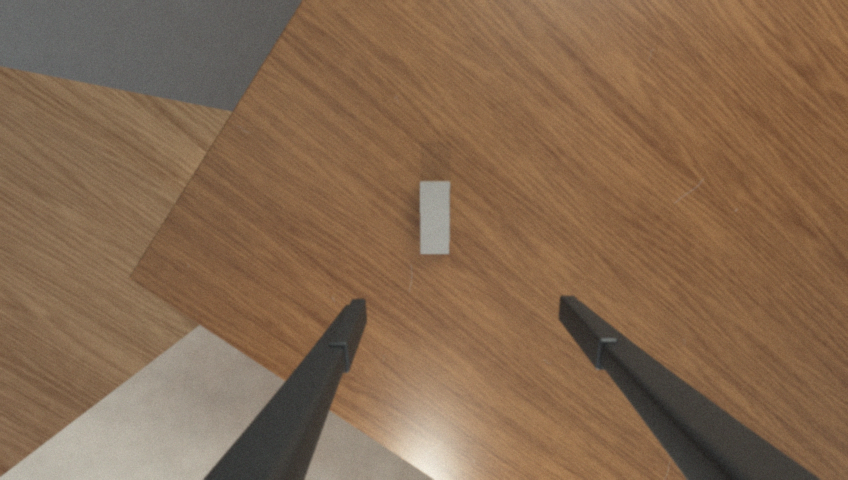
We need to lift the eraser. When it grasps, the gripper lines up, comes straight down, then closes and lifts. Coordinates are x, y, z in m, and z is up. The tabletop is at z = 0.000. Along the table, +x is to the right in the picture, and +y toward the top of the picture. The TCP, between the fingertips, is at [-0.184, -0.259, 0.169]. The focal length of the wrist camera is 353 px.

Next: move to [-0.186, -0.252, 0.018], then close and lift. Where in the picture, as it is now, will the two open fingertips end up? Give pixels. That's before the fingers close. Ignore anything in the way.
[398, 213] and [484, 211]

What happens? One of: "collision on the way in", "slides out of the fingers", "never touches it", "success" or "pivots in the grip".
never touches it

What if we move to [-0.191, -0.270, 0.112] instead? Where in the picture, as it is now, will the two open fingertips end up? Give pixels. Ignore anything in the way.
[374, 280] and [502, 278]

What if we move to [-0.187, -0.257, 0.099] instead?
[384, 250] and [506, 248]

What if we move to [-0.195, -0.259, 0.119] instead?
[363, 263] and [498, 261]

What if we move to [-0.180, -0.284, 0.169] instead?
[381, 376] and [563, 374]
